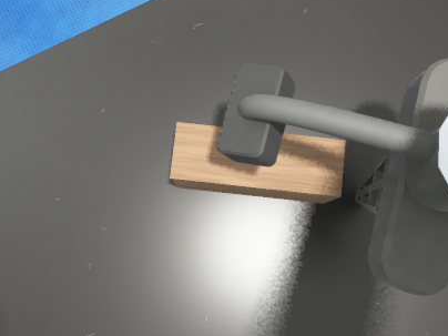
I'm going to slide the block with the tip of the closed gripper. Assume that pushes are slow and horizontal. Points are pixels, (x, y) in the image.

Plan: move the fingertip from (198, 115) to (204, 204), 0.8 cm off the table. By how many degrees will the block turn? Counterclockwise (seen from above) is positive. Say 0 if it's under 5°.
48
